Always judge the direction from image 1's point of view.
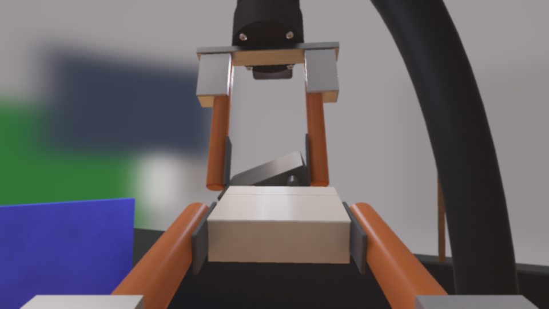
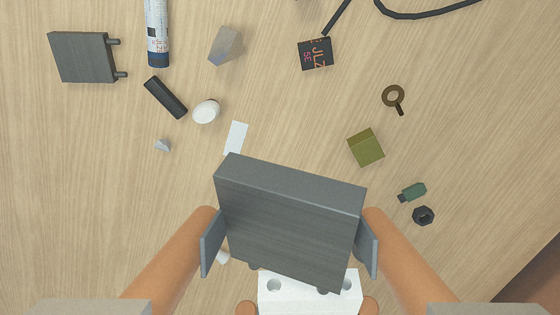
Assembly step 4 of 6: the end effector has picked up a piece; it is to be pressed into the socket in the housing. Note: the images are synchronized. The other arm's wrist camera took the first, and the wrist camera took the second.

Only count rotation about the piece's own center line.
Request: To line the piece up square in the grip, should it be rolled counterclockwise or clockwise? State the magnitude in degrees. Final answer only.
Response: 20° clockwise
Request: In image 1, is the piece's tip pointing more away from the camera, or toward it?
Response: Toward
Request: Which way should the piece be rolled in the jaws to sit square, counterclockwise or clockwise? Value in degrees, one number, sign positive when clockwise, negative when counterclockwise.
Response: 20
